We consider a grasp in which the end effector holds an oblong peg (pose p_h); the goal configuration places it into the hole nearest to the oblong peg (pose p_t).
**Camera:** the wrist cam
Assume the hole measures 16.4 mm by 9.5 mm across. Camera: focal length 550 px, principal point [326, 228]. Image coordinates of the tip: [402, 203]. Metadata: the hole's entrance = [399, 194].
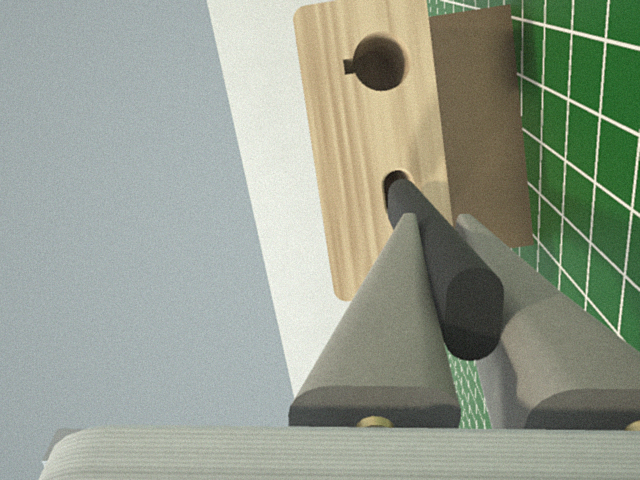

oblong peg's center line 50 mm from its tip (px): [429, 245]
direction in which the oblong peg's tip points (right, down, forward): [0.01, -0.24, 0.97]
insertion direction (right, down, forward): [0.01, -0.14, 0.99]
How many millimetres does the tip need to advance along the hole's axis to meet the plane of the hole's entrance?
Can't tell exactly from nearly end-on: roughly 0 to 18 mm. A side view would help.
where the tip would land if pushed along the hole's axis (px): [399, 201]
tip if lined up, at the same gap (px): [402, 196]
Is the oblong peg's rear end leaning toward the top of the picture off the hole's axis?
no
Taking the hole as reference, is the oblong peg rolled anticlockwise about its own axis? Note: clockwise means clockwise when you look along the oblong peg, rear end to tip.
no
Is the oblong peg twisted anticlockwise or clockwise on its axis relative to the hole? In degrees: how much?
clockwise, 9°
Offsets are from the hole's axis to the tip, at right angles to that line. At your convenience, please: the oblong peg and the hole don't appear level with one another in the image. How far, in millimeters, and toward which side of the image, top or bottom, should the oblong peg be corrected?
Toward the top, 2.3 mm
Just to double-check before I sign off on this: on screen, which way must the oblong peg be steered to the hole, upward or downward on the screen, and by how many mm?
Upward, 2.3 mm
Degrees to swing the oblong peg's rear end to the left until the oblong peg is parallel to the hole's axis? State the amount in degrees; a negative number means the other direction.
0
